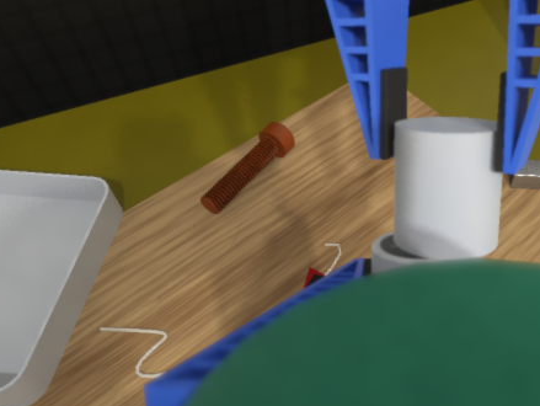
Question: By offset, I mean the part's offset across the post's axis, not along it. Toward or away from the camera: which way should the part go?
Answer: Toward the camera
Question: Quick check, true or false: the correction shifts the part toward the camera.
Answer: True
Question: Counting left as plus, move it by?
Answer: 7.0 mm
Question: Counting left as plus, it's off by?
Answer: -7.0 mm
